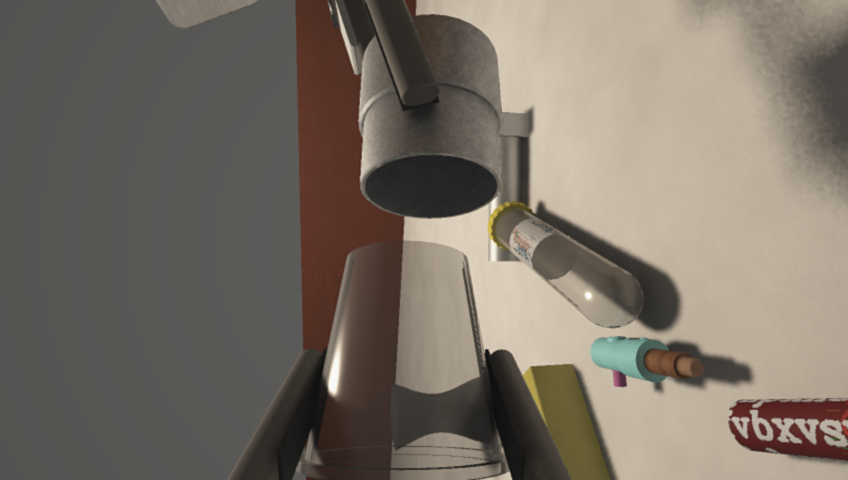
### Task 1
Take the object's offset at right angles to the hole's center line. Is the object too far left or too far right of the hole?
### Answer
left
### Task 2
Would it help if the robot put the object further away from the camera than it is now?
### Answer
Yes
